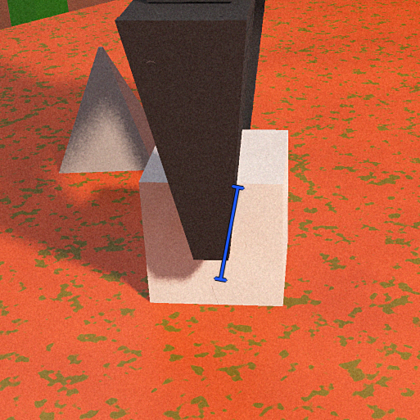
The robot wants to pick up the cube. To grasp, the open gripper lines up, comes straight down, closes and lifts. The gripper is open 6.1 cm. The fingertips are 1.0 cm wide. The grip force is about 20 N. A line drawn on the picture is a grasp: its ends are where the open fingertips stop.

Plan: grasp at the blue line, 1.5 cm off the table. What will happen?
It's held firmly, and lifts cleanly.
